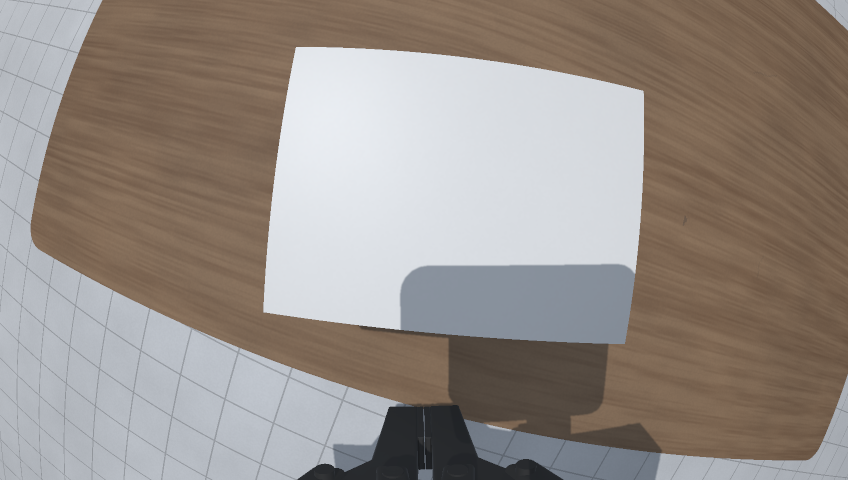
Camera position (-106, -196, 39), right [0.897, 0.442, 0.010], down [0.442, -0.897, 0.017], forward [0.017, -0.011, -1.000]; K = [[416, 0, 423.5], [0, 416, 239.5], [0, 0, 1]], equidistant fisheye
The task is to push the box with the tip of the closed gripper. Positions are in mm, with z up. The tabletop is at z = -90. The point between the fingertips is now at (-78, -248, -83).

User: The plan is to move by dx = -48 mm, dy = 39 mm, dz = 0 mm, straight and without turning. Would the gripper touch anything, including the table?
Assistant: Yes

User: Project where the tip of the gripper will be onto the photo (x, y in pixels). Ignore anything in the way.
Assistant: (338, 243)

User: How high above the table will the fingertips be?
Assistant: 7 mm

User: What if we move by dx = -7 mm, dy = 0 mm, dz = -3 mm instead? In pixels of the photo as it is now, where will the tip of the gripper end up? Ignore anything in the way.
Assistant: (405, 409)
